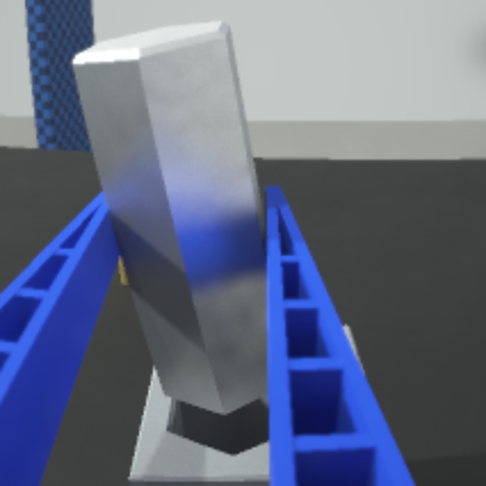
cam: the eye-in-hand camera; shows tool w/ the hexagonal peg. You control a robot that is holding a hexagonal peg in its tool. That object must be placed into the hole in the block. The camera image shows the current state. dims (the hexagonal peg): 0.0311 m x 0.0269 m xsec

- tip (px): (228, 371)
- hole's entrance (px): (234, 406)
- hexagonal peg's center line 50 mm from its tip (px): (180, 168)
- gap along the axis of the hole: 9 mm
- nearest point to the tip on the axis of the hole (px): (231, 375)
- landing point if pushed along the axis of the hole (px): (231, 402)
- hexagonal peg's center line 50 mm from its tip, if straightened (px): (212, 159)
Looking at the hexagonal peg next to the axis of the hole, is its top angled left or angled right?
left
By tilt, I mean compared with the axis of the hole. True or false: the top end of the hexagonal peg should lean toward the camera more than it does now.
False
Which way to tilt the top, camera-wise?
Away from the camera.
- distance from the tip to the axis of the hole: 2 mm
